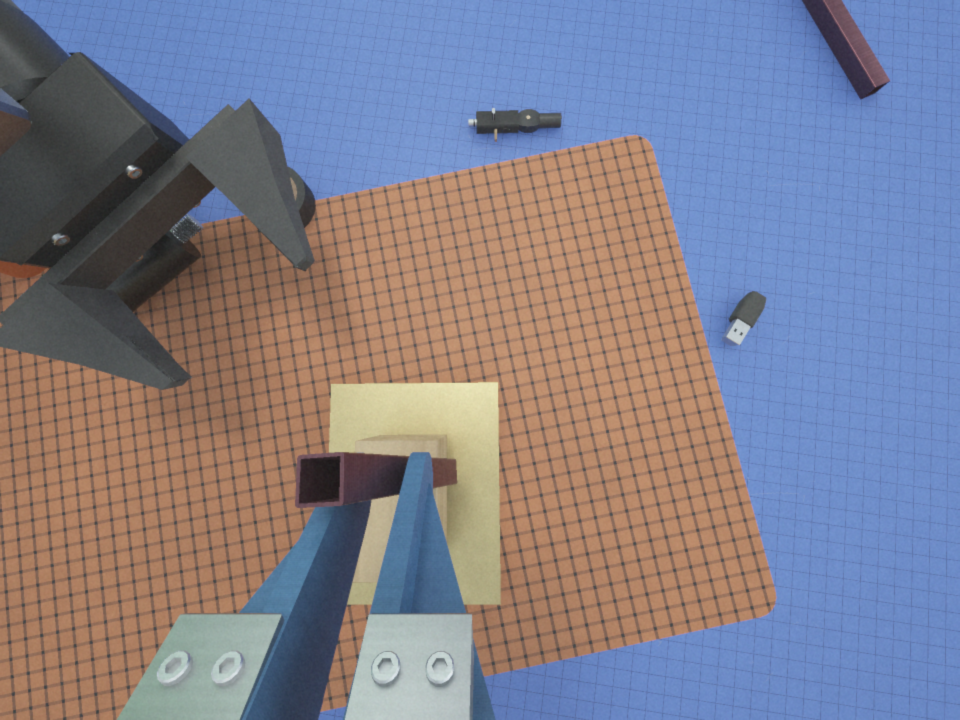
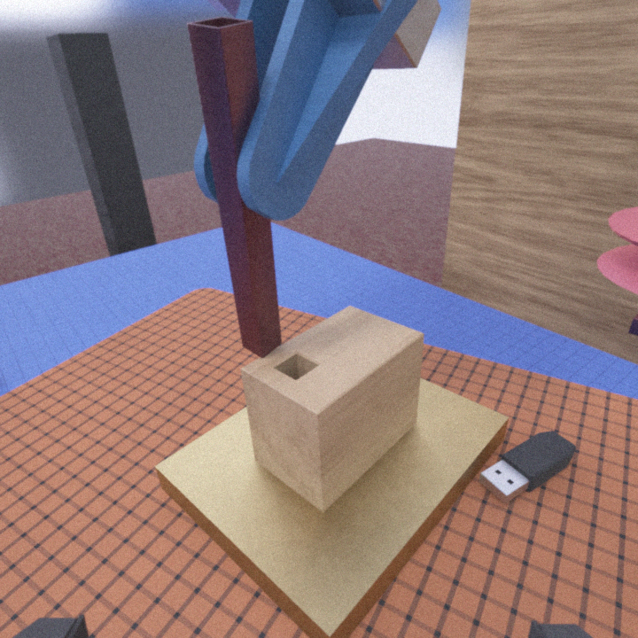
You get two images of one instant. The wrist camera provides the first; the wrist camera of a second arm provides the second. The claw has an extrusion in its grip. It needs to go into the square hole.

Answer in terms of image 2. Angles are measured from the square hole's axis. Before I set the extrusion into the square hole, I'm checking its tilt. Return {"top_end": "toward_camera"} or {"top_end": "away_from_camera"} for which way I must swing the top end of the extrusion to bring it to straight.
{"top_end": "away_from_camera"}

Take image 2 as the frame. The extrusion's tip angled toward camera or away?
away

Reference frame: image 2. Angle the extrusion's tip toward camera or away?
toward

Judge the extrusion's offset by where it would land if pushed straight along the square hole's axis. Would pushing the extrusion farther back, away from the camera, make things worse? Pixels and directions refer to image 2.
Yes

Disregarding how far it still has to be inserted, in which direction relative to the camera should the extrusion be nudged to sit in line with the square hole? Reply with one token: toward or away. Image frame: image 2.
toward

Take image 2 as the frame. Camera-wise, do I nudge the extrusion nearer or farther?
nearer

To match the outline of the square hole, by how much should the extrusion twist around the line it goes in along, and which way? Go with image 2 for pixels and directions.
Clockwise, 4.0°.

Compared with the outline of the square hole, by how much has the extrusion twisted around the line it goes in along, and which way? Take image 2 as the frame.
Anticlockwise, 4.0°.

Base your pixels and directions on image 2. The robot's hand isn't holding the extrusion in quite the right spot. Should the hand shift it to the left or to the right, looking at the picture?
It should shift it to the right.

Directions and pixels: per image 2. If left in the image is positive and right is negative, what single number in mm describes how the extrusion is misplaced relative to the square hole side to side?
+10 mm

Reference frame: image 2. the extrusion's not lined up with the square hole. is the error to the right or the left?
to the left
